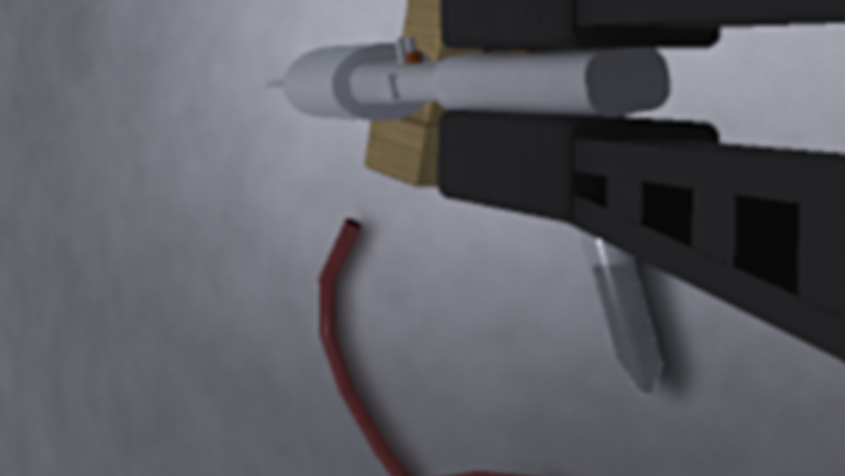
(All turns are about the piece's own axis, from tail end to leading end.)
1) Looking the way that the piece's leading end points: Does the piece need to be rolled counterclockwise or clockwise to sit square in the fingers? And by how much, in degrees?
10 degrees clockwise

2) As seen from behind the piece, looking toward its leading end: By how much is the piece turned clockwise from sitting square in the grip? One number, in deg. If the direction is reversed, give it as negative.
-10

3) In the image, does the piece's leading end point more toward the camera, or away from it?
Away

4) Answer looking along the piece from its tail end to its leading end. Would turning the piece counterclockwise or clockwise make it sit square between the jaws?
Clockwise
